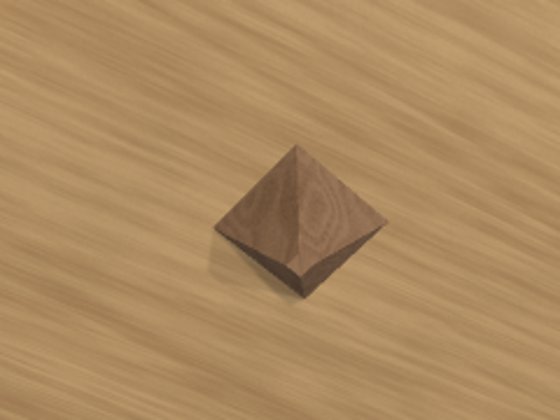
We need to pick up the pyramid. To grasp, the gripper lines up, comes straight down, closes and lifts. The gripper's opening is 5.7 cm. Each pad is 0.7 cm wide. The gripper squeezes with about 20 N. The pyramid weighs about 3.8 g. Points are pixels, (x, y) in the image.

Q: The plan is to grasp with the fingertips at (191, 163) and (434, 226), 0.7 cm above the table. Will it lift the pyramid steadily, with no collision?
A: No.
